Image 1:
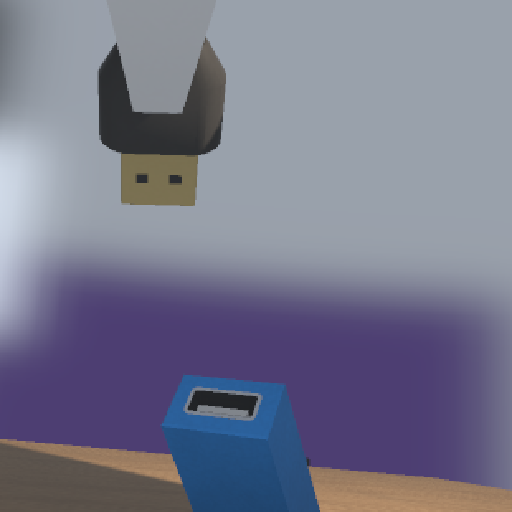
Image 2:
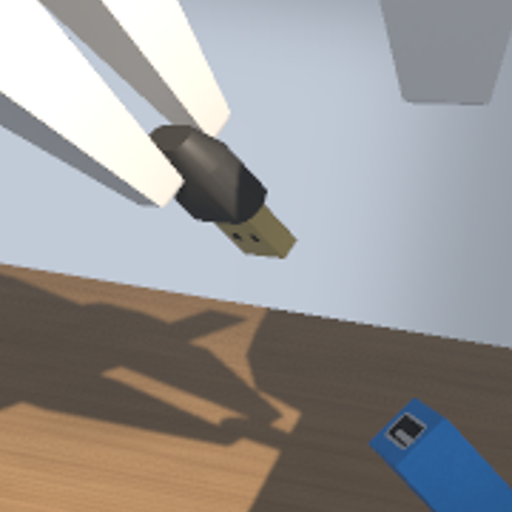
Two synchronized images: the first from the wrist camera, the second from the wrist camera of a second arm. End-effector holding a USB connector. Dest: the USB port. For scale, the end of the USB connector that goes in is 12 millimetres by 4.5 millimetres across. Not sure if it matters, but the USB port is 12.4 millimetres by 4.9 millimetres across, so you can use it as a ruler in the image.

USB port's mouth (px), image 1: (222, 403)
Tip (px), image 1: (158, 197)
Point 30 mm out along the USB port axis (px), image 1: (180, 274)
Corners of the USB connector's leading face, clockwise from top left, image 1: (122, 187), (194, 189), (194, 207), (120, 205)
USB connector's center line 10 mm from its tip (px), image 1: (159, 148)
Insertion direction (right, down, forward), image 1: [0.28, 0.85, 0.44]
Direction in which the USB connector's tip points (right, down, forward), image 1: [-0.01, 0.80, 0.60]
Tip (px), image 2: (271, 247)
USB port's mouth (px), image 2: (405, 430)
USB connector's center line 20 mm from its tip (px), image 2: (203, 175)
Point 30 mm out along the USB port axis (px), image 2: (298, 315)
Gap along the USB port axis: 42 mm
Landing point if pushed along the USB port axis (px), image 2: (420, 409)
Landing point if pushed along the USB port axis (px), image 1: (217, 381)

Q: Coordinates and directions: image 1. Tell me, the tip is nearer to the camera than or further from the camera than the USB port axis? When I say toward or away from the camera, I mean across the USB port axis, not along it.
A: Further

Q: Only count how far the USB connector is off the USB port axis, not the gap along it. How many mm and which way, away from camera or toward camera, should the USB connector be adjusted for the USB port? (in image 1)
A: 5 mm toward the camera.

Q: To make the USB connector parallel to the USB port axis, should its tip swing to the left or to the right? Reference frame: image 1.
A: Right

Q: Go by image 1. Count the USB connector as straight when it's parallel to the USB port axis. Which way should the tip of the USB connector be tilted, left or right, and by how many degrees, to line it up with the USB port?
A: Right, 14.9 degrees

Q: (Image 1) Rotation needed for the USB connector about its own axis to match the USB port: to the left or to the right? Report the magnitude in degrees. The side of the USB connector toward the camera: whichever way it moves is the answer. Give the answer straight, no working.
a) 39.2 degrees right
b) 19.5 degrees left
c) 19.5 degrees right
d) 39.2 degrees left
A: b

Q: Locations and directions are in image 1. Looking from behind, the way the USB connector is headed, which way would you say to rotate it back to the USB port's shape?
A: Clockwise.

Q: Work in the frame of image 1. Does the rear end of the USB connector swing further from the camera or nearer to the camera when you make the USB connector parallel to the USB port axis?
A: Further

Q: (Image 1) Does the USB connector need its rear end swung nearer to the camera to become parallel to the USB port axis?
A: No
